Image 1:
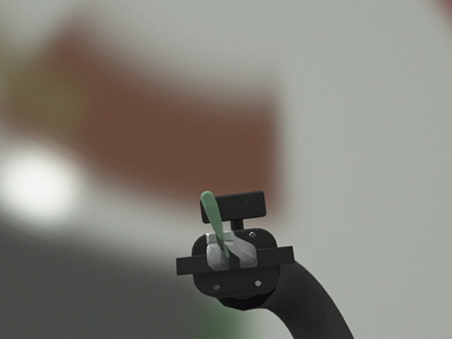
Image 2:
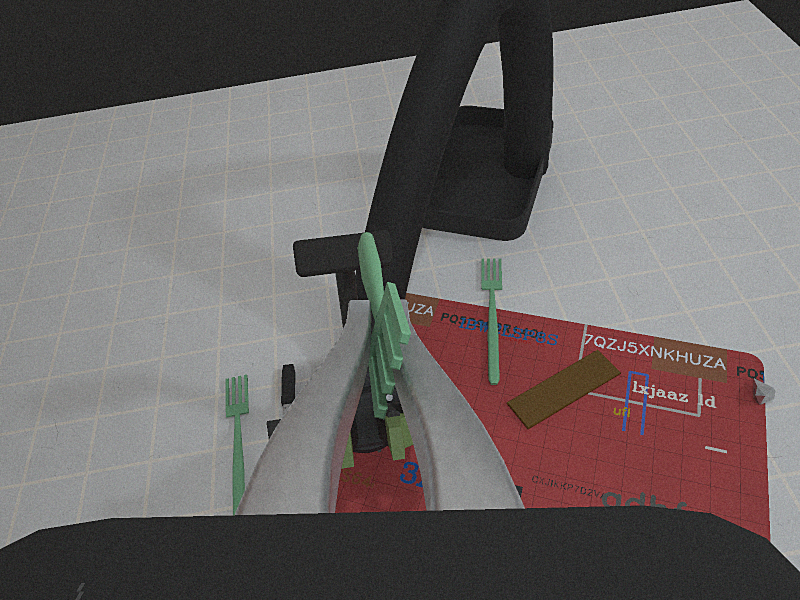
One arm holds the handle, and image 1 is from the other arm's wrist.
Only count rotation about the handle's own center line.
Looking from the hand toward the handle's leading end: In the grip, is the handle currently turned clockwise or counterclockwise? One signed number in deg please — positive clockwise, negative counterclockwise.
17
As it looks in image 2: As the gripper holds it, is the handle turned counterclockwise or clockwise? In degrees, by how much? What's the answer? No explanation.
Clockwise, 17 deg
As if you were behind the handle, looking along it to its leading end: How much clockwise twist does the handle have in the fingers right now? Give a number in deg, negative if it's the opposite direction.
17
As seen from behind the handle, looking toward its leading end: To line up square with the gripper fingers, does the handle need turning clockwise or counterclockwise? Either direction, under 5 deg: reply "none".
Counterclockwise
